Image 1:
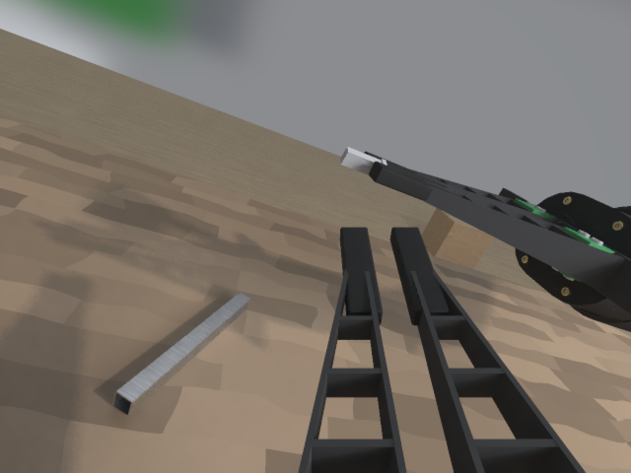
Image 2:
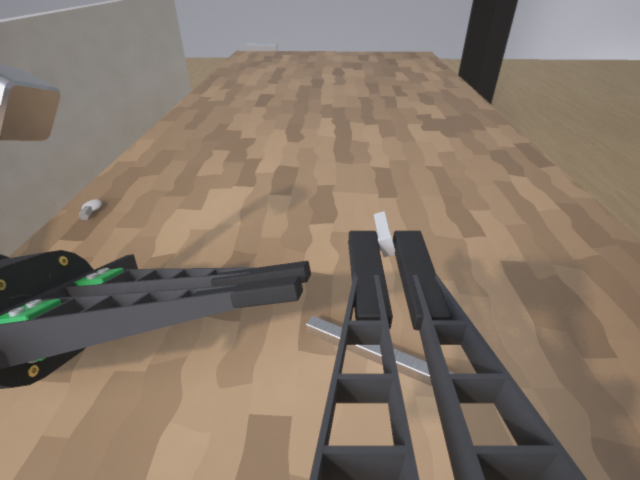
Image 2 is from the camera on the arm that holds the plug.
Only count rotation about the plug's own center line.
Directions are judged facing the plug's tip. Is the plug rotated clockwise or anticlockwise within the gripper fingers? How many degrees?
Clockwise, 18°
